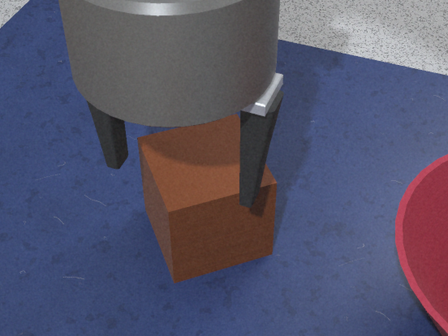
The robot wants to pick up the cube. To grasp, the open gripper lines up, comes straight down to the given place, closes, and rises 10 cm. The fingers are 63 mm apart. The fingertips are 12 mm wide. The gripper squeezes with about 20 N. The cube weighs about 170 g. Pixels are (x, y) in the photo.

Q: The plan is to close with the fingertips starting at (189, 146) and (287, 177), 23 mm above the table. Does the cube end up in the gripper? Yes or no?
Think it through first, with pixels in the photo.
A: Way in: clear.
The fingers overlap it by 35 mm from their tips.
They meet a corner or a slope.
That's too steep for friction to hold.
Answer: No
